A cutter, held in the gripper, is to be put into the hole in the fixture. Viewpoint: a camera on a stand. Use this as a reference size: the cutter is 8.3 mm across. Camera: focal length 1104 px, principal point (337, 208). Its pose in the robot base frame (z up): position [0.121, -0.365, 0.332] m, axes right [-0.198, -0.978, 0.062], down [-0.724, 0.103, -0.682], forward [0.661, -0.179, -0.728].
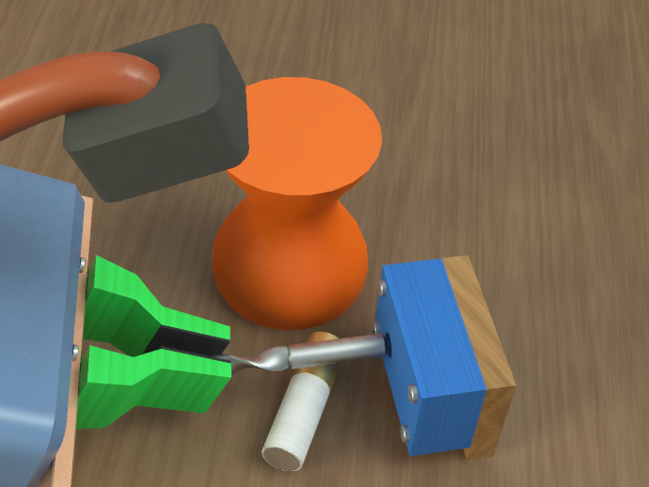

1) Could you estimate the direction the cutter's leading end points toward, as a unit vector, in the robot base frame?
[0.00, -1.00, 0.00]
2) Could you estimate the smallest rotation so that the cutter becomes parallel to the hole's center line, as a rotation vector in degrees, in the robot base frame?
[0, 0, 0]
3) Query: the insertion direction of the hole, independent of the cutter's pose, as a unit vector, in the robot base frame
[0.00, -1.00, 0.00]
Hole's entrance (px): (388, 344)
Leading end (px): (384, 344)
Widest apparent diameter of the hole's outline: 26 px
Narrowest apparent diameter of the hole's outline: 5 px
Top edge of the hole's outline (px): (386, 331)
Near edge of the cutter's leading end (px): (386, 344)
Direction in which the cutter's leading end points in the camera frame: [0.98, -0.10, 0.18]
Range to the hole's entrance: 38.6 cm
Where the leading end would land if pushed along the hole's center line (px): (388, 344)
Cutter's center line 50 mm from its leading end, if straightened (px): (241, 363)
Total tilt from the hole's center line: 0 deg
